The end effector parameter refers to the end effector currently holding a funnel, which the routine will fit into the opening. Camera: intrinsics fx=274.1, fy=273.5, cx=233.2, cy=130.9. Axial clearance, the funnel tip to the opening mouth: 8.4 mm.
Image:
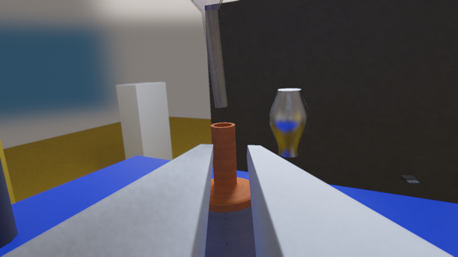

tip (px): (221, 107)
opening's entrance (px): (222, 125)
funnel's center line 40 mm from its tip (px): (209, 9)
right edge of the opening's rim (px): (232, 124)
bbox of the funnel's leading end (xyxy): [215, 106, 227, 107]
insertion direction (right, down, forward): [0.04, 0.97, 0.23]
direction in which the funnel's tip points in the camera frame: [0.12, 0.97, 0.20]
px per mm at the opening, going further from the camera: 0.5
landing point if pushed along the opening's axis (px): (222, 125)
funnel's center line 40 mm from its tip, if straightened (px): (216, 8)

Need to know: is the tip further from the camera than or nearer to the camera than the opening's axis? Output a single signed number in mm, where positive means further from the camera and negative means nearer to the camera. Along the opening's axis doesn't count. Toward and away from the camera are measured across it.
-2

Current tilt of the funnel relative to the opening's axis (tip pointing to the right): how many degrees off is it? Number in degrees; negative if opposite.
5

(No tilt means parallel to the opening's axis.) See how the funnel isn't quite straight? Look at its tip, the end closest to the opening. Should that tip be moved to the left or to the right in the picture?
Left
